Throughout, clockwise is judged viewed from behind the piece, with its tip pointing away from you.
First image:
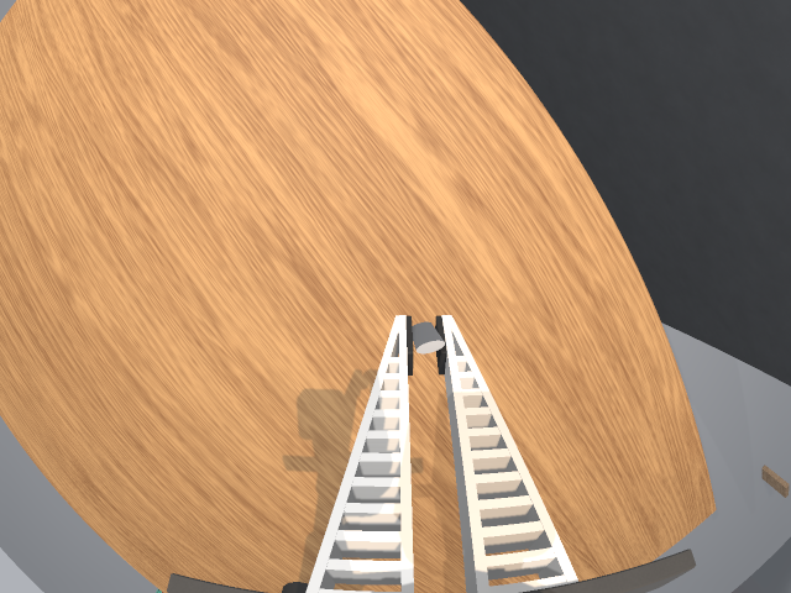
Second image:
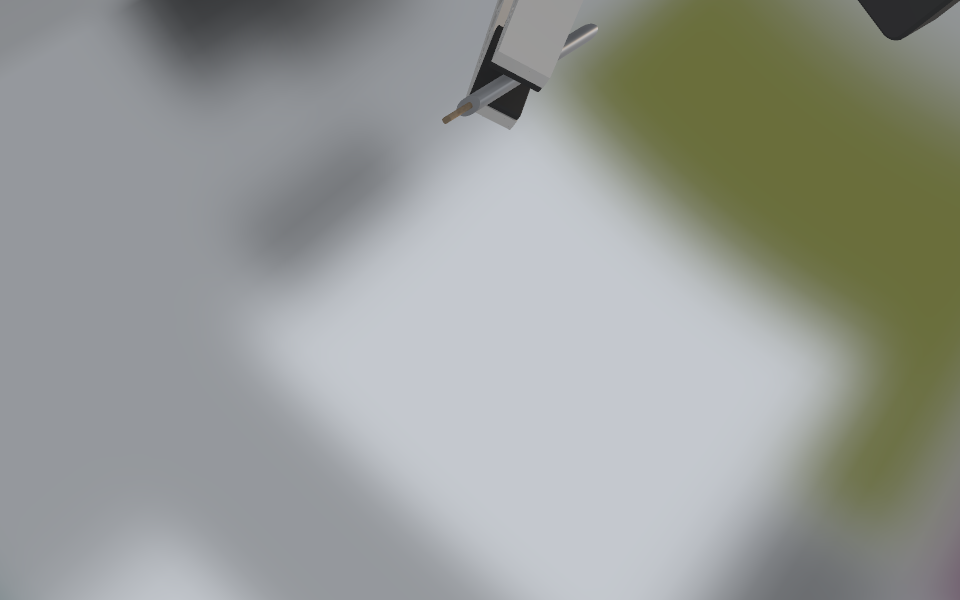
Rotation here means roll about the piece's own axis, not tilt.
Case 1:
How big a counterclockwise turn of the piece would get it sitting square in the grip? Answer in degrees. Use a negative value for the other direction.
-14.8
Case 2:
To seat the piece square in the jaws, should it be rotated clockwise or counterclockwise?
Clockwise
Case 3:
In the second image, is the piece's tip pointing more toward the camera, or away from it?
Toward
